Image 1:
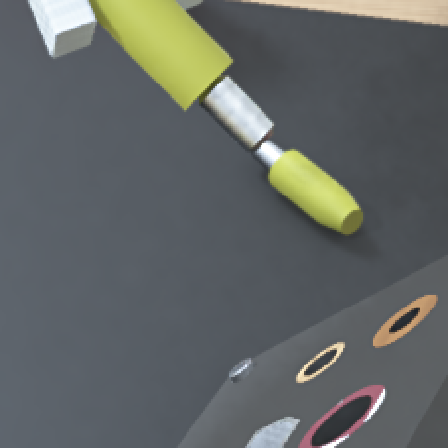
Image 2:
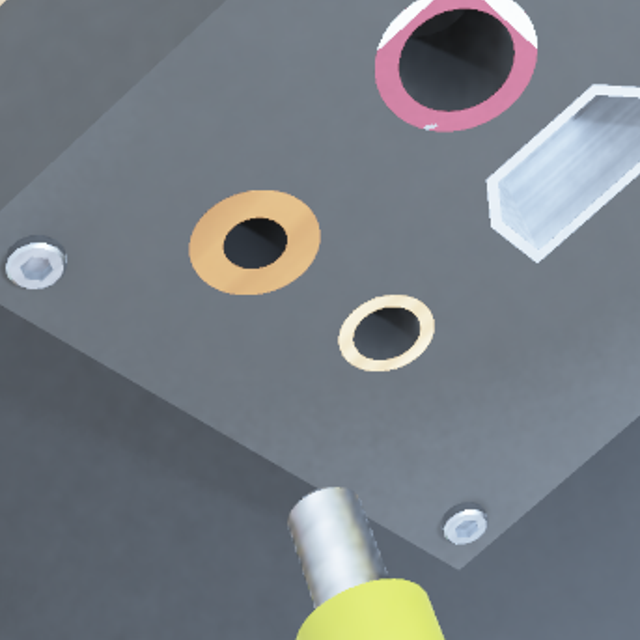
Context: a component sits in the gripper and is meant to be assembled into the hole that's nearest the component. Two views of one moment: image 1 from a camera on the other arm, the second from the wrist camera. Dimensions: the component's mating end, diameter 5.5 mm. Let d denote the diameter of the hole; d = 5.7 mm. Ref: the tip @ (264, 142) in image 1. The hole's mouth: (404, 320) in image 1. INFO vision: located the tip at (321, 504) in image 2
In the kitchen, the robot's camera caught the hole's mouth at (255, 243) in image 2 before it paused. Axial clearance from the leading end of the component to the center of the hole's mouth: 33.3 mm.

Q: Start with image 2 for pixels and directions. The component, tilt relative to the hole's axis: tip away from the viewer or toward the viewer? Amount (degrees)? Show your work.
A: Tip at (321, 504)
10 mm back along its center line: (359, 613)
If it were straight, that would be at (346, 606)
The difference has a component of 11.2 px away from the viewer
At about 9.56 px/mm, that's 11.2 / 9.56 = 1.2 mm
Its back end leans asin(1.2 / 10) = 7° that way, so its tip points toward the viewer
So: 7° toward
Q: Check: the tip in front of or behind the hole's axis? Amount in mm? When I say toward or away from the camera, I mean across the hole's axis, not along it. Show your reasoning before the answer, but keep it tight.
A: Image 2: tip at (321, 504), hole at (255, 243)
Image 1: tip at (264, 142), hole at (404, 320)
Let g be the gap along the axis, d the offset away from image 2's camera, and s the offset to the right in image 2
s ≈ 0.0 mm
In image 2 it looks 20.0 mm out along the axis: 0.6 g + 0.8 d = 20.0
In image 1 it looks 32.0 mm out along the axis: 0.96 g + 0.26 d - 0.09 s = 32.0
Solving: g = 33.3 mm, d = 0.0 mm
So: 0.0 mm
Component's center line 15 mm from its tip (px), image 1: (188, 64)
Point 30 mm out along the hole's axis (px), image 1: (278, 160)
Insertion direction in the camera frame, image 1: [0.63, 0.72, 0.28]
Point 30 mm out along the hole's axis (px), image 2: (313, 473)
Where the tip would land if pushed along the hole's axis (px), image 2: (255, 243)
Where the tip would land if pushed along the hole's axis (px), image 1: (404, 320)
